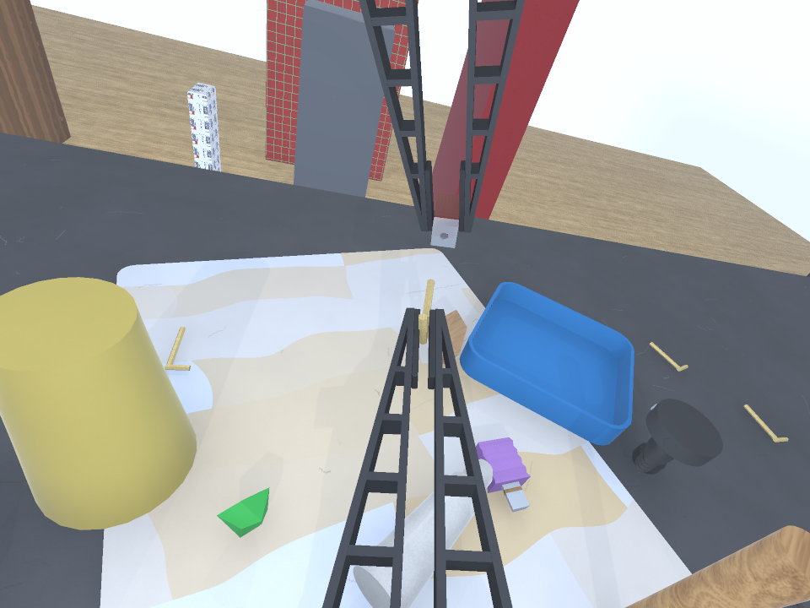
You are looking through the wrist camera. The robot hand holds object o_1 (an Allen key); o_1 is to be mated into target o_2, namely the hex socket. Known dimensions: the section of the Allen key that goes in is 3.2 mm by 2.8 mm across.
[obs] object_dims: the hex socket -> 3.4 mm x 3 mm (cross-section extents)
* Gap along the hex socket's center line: 14.3 mm
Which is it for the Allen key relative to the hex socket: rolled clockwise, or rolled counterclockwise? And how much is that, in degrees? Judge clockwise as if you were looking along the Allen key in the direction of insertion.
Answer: Unclear from this view: probably between 9 degrees clockwise and 28 degrees counterclockwise. A closer look or another angle would help.
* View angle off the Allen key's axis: 41 degrees
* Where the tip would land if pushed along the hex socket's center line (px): [434, 258]
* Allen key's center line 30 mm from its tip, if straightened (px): [422, 340]
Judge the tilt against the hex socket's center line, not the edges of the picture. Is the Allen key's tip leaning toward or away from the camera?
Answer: It's leaning away from the camera.
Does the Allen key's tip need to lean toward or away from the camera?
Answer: It needs to lean toward the camera.
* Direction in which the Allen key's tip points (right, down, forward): [0.13, -0.69, 0.71]
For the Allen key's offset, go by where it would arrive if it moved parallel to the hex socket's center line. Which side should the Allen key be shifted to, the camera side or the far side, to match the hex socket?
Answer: The camera side, 11.9 mm.
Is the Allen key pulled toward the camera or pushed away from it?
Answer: pushed
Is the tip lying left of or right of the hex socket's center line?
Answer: Left
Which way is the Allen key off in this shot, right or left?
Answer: It's off to the left.
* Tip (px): [430, 281]
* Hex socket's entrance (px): [444, 236]
